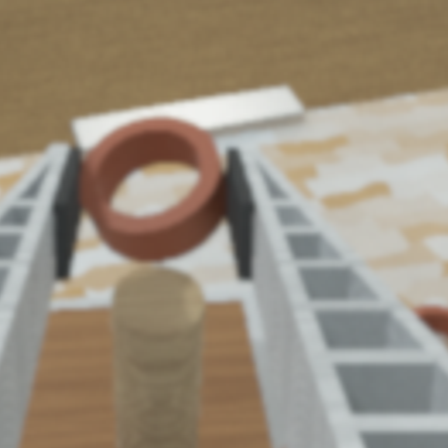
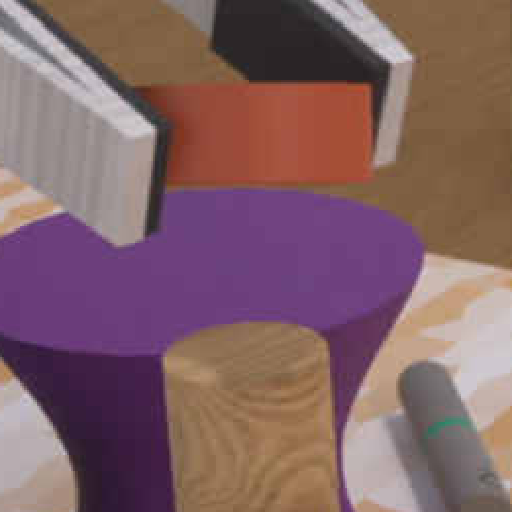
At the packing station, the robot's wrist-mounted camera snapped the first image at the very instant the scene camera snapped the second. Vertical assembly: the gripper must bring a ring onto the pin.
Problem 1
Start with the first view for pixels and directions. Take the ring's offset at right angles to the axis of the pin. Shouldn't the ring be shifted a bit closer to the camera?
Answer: Yes
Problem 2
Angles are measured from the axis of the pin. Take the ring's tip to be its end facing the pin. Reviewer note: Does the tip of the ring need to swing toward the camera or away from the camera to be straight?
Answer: The tip needs to swing 13.0° toward the camera.
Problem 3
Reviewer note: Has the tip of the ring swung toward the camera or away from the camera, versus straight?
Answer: The tip has swung 13.0° away from the camera.
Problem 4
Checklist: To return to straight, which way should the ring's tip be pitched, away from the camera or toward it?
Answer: The tip should be pitched 13.0° toward the camera.
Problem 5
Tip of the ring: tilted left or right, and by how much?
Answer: Right by 12.9°
